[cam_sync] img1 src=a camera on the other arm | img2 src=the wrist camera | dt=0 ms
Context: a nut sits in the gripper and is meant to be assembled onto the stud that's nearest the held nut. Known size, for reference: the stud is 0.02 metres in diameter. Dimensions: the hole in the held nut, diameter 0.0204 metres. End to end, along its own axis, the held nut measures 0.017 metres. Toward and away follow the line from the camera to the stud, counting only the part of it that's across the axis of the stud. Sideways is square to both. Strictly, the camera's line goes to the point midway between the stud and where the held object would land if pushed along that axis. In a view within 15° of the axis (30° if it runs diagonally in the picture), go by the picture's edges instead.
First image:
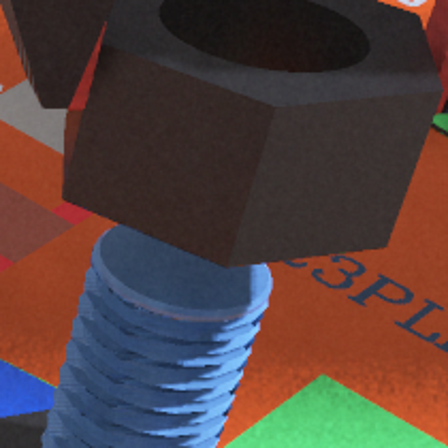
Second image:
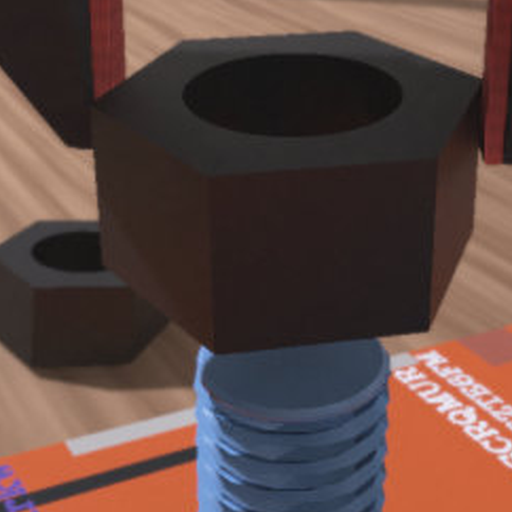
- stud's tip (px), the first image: (183, 262)
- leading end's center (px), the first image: (217, 183)
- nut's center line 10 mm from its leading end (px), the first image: (244, 93)
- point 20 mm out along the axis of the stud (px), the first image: (235, 95)
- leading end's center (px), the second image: (294, 249)
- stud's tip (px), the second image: (293, 354)
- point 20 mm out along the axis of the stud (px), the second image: (295, 171)
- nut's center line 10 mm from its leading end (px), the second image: (293, 158)
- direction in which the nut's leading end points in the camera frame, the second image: [-0.01, 0.93, 0.37]
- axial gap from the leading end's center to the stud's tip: 10.8 mm
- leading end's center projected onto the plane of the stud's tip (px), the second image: (292, 344)
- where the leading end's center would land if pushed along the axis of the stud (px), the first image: (190, 271)

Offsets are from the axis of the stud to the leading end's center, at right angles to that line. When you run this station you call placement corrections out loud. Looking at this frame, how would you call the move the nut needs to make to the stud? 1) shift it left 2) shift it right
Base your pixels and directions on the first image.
1

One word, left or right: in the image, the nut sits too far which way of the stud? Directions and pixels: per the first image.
right

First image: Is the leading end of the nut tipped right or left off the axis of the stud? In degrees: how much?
1° right

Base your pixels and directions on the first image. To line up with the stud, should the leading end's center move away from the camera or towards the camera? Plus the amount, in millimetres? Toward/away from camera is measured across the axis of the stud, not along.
1.5 mm away

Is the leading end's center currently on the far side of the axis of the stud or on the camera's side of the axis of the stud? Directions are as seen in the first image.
camera's side
